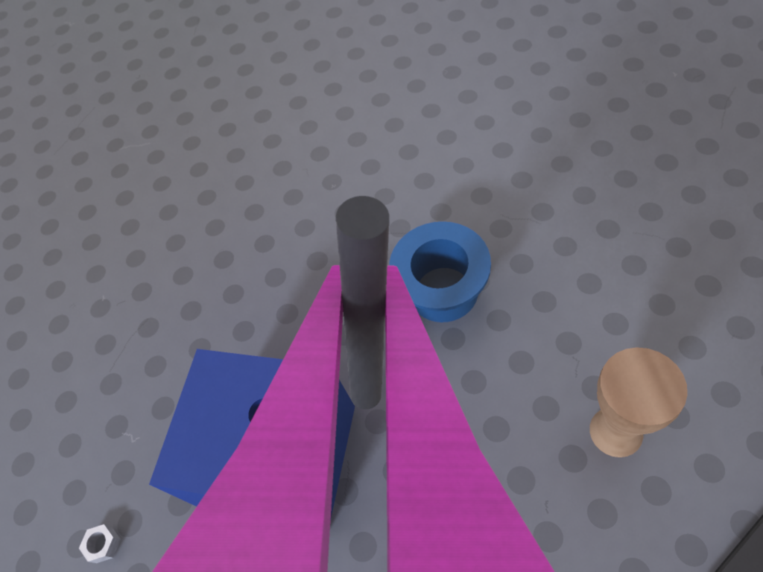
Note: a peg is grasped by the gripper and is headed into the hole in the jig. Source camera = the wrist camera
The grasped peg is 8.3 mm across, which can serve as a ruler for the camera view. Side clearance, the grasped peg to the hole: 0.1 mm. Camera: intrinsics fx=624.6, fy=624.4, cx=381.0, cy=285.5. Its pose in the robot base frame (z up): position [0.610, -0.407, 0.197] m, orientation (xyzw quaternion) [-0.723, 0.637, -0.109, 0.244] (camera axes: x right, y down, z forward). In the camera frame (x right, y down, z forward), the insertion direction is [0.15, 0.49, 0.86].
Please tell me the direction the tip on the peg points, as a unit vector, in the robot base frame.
[-0.03, 0.17, -0.99]
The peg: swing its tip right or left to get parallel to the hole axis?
right
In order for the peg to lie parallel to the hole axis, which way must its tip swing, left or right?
right
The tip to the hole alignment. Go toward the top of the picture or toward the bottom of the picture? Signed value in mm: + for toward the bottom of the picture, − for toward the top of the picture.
+1
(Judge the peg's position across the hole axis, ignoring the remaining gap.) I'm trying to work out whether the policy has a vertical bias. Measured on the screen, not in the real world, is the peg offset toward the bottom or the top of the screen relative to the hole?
Top
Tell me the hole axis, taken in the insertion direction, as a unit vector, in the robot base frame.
[0.00, 0.00, -1.00]
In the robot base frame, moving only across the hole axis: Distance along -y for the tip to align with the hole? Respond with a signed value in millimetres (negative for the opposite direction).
-30
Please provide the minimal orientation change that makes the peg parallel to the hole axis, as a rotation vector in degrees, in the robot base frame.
[-10, -2, 0]
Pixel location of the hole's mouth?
(263, 412)
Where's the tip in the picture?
(365, 394)
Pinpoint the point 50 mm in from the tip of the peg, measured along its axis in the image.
(364, 304)
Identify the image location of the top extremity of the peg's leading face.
(366, 379)
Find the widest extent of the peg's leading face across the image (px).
31 px
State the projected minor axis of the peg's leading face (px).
30 px
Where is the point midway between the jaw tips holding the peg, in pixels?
(364, 277)
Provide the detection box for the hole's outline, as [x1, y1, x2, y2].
[248, 398, 277, 427]
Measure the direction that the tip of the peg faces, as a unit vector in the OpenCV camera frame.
[-0.02, 0.50, 0.87]
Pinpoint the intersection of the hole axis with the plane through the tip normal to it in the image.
(255, 404)
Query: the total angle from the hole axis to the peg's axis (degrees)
9.7°
